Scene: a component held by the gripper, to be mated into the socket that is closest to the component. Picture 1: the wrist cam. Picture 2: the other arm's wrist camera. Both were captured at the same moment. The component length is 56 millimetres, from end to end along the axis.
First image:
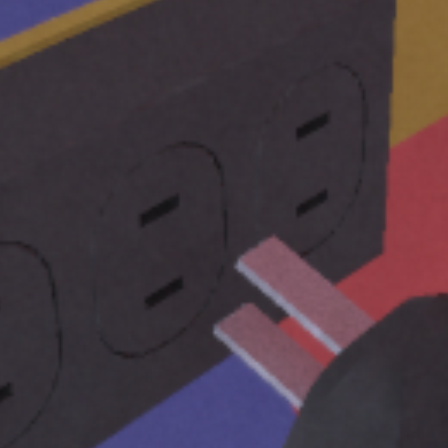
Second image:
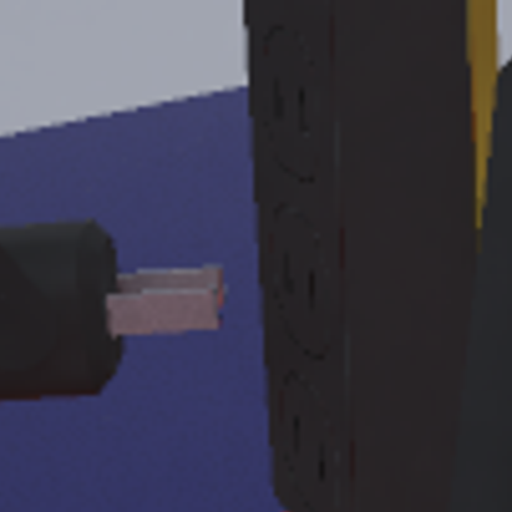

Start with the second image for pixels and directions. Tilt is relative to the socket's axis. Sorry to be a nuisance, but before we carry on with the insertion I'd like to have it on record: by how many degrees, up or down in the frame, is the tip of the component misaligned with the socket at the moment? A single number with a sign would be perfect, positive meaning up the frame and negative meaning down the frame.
-4°

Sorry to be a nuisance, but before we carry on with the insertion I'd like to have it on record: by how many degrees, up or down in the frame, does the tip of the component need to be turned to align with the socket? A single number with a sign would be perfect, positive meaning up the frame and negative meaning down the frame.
+4°

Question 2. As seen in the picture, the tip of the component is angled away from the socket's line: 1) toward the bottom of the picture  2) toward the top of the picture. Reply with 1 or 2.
1

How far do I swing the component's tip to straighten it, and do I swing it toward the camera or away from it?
19°, away from the camera

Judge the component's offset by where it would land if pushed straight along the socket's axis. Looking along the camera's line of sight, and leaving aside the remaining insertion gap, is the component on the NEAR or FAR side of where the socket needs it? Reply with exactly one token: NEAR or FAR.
NEAR

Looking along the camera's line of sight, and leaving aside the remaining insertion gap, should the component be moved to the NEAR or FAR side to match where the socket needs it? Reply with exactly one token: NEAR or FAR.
FAR
